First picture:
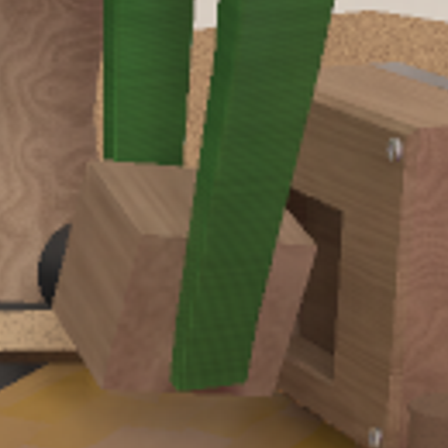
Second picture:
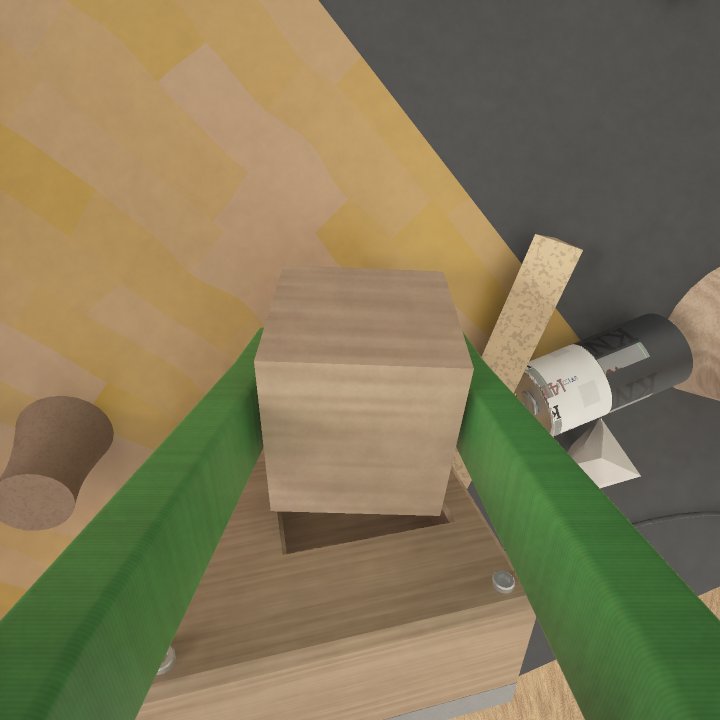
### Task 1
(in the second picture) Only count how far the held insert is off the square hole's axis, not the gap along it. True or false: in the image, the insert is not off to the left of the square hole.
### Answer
True
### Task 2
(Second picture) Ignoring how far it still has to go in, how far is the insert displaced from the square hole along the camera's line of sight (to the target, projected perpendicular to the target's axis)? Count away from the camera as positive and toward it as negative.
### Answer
+1.0 mm
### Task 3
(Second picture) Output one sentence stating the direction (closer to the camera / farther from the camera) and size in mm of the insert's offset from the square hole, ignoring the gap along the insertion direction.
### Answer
The insert is 1.0 mm farther from the camera.
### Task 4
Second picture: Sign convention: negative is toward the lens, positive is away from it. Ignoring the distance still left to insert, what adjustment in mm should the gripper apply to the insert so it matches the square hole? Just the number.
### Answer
-1.0
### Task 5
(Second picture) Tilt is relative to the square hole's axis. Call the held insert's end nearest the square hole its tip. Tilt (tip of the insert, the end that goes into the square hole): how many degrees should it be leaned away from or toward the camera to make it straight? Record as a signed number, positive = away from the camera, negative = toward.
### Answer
-8°
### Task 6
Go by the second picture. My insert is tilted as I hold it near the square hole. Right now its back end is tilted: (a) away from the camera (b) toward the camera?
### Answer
b
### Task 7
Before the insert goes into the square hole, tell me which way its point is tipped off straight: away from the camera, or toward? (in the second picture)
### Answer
Away
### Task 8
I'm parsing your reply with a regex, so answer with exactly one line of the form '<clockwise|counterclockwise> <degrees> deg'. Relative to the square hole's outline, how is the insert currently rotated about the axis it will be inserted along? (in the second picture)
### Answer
clockwise 14 deg
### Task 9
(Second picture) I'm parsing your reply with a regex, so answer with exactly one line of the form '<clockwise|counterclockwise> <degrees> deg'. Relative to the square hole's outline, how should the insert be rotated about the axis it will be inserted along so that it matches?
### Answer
counterclockwise 14 deg
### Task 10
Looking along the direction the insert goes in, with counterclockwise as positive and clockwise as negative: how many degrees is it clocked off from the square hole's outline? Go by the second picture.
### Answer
-14°
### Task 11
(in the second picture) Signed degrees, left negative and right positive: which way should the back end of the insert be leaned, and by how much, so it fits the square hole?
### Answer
-2°
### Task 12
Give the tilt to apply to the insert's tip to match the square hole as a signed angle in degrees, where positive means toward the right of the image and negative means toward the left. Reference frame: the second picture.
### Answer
+2°
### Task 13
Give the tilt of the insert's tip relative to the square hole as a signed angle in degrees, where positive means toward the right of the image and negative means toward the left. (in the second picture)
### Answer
-2°
